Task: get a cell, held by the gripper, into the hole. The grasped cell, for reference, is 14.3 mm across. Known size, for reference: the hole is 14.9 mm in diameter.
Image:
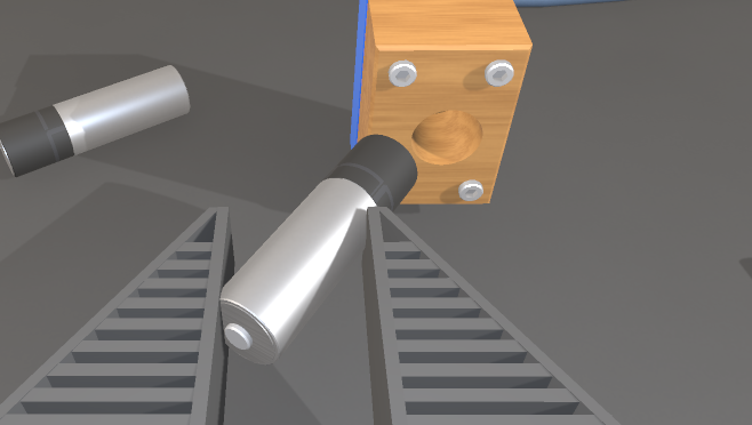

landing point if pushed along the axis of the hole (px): (382, 139)
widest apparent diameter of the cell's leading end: 70 px
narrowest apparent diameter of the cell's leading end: 50 px
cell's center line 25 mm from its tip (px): (322, 238)
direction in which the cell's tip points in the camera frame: [0.55, -0.58, 0.61]
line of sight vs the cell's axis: 45°
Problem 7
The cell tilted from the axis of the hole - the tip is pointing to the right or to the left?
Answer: right
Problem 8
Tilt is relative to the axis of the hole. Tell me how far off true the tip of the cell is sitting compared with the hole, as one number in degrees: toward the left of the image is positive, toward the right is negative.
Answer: -31°
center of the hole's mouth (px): (446, 138)
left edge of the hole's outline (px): (411, 145)
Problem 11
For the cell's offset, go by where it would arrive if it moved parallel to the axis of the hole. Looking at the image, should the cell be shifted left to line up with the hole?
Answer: No
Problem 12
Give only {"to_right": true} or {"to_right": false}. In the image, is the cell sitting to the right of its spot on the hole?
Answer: {"to_right": false}
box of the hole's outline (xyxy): [411, 110, 482, 164]
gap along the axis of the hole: 7.7 mm
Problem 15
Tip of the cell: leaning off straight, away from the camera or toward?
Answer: Away
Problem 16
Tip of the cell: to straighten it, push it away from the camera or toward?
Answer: Toward
